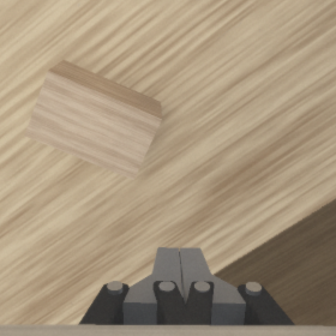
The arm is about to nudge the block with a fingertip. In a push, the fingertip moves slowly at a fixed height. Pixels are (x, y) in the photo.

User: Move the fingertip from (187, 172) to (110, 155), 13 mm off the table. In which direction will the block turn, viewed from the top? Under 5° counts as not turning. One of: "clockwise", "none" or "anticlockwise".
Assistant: clockwise
